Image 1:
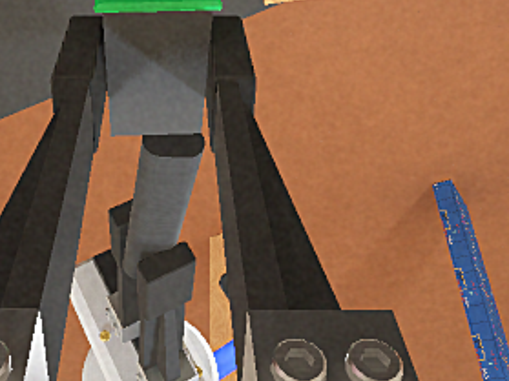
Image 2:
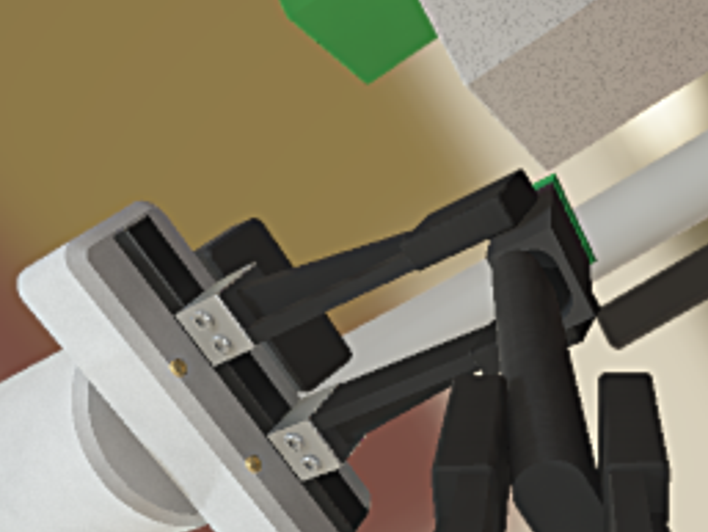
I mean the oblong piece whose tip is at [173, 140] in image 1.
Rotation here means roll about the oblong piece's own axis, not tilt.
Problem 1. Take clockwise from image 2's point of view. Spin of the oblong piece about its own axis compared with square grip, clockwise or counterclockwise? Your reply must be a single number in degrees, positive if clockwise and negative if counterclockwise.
-26
